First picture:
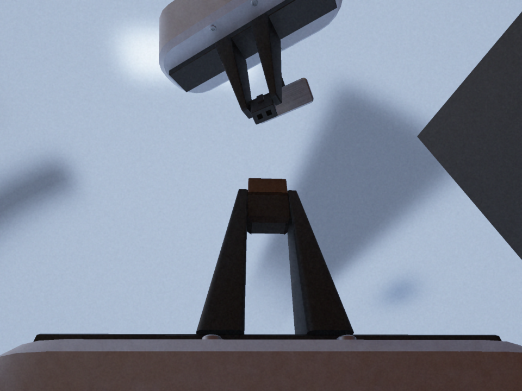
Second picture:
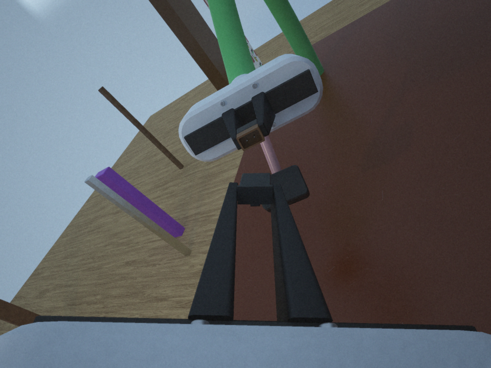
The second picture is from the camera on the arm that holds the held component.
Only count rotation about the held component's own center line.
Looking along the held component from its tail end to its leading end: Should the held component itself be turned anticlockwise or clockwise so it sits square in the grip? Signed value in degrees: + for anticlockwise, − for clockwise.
-5
